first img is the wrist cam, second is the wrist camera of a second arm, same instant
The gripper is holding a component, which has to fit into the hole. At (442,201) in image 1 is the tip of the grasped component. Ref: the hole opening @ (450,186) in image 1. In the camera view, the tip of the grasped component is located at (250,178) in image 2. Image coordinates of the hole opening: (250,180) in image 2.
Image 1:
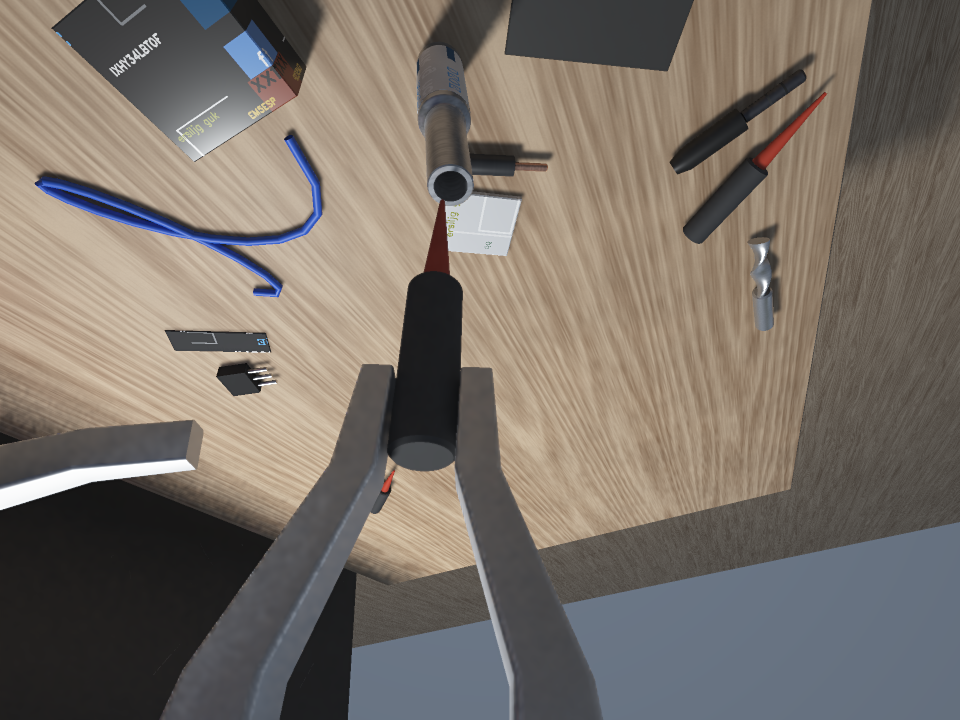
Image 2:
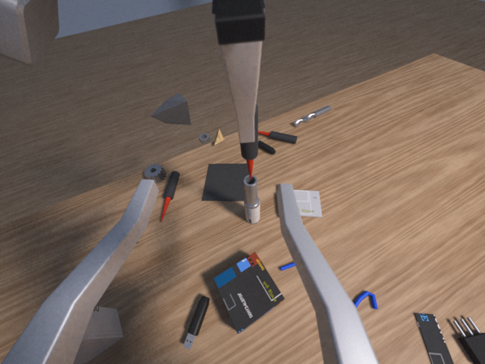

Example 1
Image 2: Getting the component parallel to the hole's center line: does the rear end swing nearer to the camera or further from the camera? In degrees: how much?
Further, 5 degrees
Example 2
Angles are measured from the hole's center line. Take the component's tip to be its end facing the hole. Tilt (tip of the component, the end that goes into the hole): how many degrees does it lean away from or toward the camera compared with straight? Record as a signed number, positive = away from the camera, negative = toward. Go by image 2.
5°
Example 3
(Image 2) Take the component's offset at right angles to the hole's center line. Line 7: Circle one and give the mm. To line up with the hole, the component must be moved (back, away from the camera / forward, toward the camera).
Back, away from the camera, 3 mm
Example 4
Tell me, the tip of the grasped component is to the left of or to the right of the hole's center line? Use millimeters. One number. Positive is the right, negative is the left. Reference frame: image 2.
1
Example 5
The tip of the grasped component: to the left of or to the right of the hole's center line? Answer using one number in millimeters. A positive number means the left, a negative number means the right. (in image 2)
-1
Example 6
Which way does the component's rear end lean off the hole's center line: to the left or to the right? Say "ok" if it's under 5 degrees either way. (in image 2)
ok
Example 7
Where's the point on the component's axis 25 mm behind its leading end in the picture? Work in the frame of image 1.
(438,251)
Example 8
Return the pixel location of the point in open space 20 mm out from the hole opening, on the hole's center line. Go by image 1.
(454,223)
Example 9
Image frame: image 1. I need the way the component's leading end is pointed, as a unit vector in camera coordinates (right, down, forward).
[-0.02, -0.78, 0.62]
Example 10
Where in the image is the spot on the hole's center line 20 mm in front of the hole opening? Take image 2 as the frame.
(249,168)
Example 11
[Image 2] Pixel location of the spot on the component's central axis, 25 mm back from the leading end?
(250,164)
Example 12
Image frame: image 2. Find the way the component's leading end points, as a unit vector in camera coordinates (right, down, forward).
[0.06, 0.51, 0.86]
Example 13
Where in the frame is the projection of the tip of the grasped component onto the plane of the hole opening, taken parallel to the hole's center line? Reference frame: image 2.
(251,182)
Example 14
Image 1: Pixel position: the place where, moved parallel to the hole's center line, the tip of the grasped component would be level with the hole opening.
(441,188)
